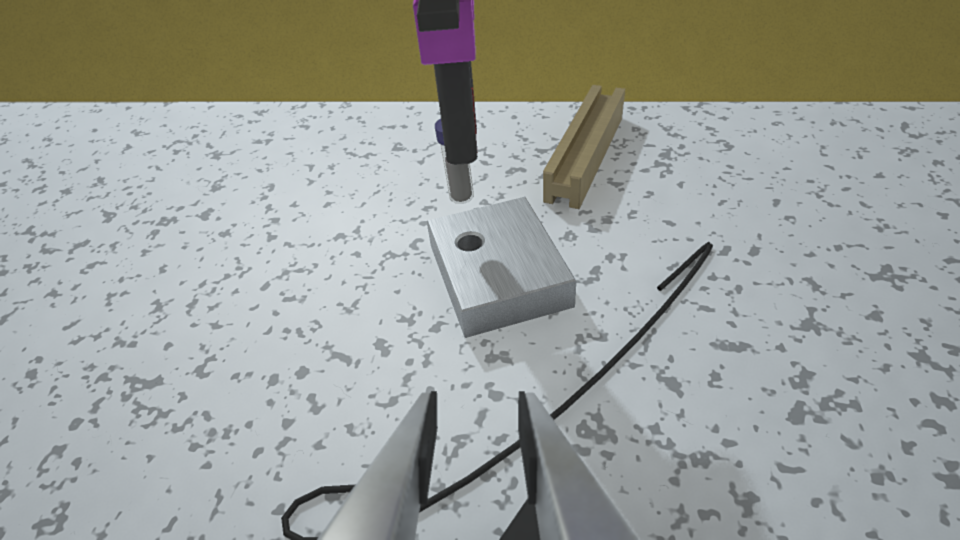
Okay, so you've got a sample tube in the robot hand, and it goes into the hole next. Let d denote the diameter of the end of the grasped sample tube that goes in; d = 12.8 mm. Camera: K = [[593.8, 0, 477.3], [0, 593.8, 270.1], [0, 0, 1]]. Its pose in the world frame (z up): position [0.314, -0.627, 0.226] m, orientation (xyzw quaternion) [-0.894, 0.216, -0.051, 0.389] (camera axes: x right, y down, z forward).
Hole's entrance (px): [469, 241]
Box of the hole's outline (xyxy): [457, 232, 482, 249]
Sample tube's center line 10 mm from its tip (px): [459, 180]
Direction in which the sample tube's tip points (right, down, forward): [0.10, 0.72, 0.69]
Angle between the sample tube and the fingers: 1°
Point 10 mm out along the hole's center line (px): [468, 226]
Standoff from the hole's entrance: 25 mm
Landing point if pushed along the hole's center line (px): [466, 234]

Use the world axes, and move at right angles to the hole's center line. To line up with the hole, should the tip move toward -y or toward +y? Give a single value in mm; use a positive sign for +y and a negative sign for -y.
-6

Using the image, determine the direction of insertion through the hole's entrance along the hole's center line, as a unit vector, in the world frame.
[0.00, 0.00, -1.00]

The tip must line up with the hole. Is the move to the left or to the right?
Right

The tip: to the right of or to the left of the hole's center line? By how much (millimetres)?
Left, 1 mm

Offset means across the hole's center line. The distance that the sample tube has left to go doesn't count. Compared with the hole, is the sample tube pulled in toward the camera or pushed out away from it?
Pushed out

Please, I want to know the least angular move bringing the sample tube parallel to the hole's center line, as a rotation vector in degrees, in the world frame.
[1, 1, 0]
